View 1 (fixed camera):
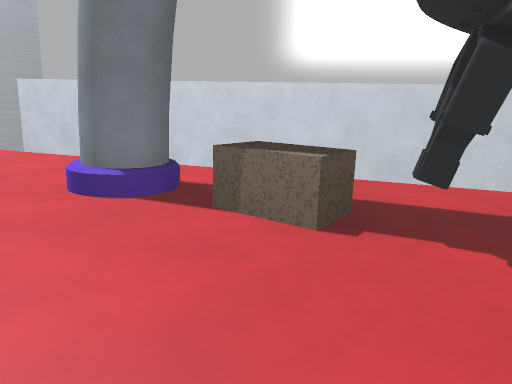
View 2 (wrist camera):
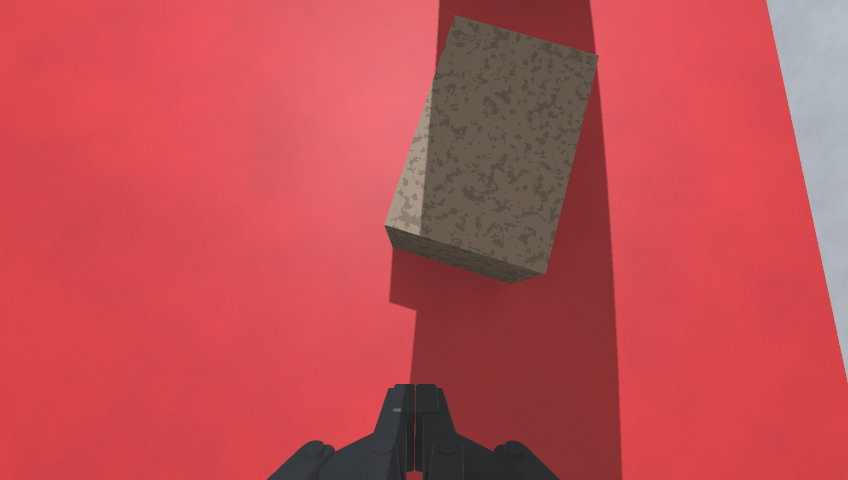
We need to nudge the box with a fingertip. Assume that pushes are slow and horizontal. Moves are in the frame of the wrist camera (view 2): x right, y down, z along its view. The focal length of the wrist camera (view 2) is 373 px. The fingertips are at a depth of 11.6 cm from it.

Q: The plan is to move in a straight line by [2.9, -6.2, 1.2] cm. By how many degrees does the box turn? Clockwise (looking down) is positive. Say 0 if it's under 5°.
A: -13

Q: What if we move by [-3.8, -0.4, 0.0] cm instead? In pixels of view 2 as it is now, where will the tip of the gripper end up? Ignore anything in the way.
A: [293, 399]

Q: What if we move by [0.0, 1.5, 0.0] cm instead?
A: [415, 458]

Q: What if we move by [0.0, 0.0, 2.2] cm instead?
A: [416, 383]

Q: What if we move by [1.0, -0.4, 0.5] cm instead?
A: [446, 391]
